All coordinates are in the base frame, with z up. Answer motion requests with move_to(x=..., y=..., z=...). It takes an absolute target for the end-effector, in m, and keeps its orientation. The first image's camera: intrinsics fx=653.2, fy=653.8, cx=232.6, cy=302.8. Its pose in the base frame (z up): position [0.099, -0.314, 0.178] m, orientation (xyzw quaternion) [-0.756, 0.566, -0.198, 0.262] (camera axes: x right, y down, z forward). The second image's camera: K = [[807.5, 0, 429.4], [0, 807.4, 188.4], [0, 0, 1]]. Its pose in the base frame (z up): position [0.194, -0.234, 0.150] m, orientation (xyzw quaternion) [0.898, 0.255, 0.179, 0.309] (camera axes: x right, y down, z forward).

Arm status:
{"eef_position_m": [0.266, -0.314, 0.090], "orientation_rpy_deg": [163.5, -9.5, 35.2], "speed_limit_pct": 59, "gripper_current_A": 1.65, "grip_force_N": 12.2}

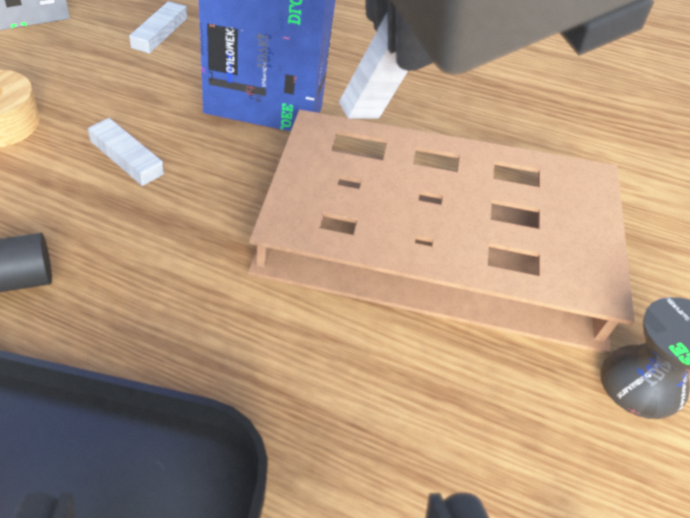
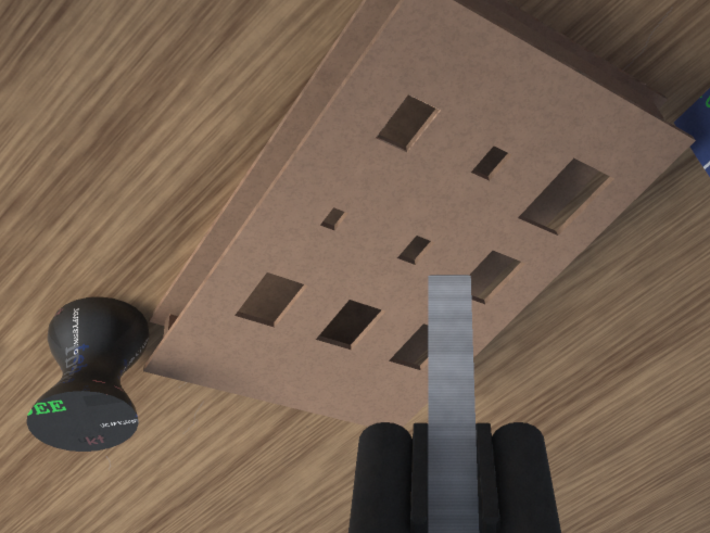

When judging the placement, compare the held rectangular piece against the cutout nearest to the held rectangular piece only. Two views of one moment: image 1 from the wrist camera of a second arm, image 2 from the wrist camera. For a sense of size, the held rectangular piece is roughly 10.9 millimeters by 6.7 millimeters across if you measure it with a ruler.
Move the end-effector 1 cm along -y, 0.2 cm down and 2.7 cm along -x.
move_to(x=0.239, y=-0.324, z=0.088)
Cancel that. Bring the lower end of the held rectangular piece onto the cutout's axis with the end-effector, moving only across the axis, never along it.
move_to(x=0.266, y=-0.314, z=0.090)
